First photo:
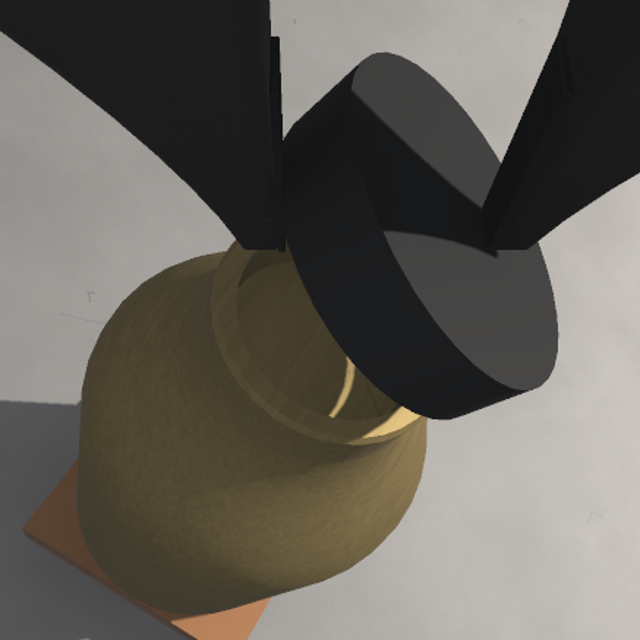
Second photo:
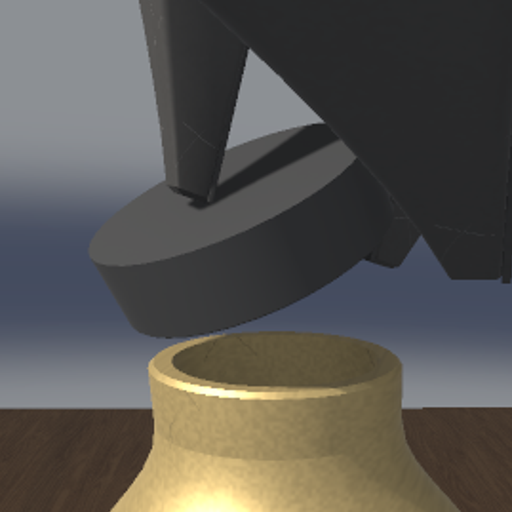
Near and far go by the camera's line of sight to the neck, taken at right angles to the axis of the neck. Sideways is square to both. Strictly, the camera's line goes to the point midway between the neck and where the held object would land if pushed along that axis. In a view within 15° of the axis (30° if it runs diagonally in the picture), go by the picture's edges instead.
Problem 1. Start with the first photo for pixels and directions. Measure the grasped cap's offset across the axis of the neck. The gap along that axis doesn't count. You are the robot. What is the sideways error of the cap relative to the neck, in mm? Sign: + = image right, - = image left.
+2 mm

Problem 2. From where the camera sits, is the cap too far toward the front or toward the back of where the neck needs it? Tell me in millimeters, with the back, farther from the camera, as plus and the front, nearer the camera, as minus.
+1 mm

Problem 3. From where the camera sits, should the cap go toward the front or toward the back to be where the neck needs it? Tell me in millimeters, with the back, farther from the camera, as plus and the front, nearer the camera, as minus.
-1 mm

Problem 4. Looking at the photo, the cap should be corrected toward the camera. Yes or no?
Yes

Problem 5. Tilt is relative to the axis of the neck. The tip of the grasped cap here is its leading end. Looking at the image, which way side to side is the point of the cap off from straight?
Left

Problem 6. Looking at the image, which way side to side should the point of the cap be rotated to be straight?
Right

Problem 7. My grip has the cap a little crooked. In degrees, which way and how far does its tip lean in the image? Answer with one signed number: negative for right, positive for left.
18°

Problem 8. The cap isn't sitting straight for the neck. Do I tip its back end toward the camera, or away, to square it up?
Toward

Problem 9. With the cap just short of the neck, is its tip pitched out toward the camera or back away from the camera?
Out toward the camera

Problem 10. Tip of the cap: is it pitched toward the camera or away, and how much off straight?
Toward, 18°
